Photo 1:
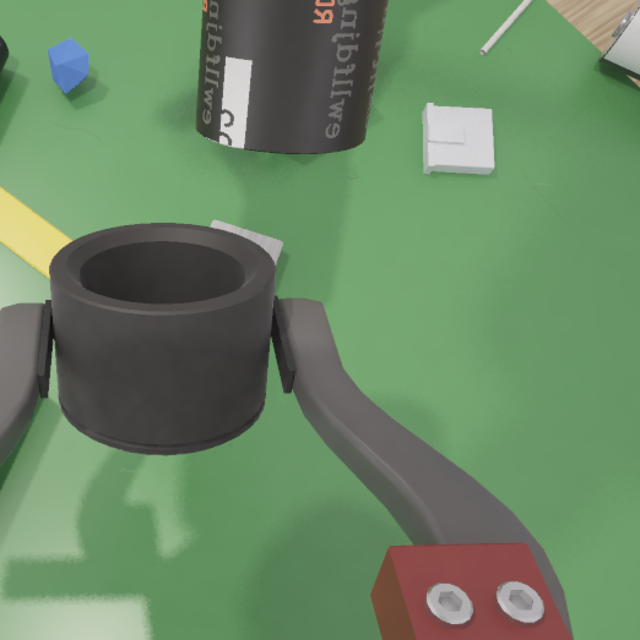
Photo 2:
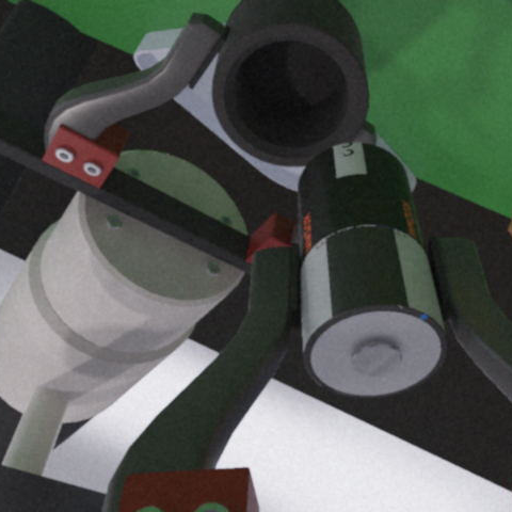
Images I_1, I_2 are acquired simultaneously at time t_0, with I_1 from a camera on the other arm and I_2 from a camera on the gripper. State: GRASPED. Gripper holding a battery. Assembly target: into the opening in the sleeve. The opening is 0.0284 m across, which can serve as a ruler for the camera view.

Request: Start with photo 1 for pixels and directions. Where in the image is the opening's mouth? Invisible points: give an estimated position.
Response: (162, 261)
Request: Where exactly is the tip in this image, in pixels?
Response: (278, 133)
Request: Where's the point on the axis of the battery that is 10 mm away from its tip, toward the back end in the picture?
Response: (286, 66)
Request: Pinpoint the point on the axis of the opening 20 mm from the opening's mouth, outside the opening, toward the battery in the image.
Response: (162, 143)
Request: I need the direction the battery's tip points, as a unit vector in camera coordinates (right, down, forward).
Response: [-0.03, 0.88, 0.48]
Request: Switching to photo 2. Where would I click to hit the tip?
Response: (353, 189)
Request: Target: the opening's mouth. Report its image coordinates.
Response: (291, 101)
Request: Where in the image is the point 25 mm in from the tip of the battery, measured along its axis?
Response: (363, 262)
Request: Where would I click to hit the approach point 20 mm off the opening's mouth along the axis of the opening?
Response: (290, 144)
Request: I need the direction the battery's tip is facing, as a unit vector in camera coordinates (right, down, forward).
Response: [-0.09, -0.70, 0.71]
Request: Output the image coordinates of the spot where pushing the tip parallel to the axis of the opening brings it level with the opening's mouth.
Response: (348, 141)
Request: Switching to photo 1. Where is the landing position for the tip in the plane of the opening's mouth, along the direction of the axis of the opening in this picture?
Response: (268, 261)
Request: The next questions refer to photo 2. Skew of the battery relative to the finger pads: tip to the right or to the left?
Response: left
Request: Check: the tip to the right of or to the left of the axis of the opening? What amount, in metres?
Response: 0.014 m right
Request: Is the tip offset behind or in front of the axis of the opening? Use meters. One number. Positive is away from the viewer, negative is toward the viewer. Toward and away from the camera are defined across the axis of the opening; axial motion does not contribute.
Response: 0.011
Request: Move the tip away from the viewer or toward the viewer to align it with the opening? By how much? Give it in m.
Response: 0.011 m toward
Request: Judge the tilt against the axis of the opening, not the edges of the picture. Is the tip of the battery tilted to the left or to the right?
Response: The tip is tilted to the left.
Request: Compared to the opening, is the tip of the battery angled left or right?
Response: Left.
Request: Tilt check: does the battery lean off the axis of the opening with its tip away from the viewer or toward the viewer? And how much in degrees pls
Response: 1° toward
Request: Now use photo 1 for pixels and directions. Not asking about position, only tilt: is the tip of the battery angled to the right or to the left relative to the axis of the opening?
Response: left
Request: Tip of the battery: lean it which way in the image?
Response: Right
